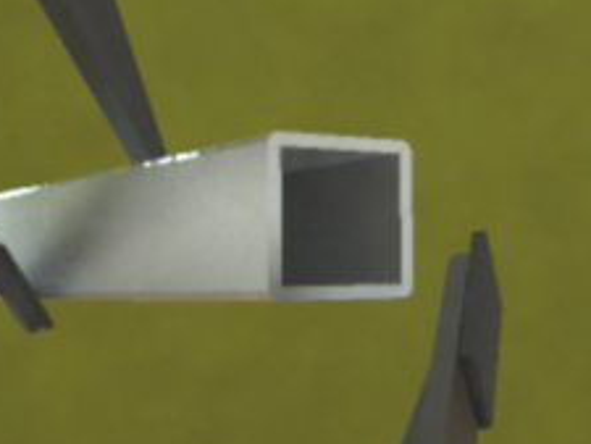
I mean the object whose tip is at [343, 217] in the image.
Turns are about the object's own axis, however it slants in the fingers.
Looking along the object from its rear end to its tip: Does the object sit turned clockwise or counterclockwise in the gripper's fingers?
counterclockwise

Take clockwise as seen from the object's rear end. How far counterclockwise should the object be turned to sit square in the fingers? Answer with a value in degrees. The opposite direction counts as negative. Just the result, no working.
-30.4

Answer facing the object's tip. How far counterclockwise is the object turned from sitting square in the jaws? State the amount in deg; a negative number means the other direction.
-30.4

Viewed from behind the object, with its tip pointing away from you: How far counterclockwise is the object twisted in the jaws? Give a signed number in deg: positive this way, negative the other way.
30.4
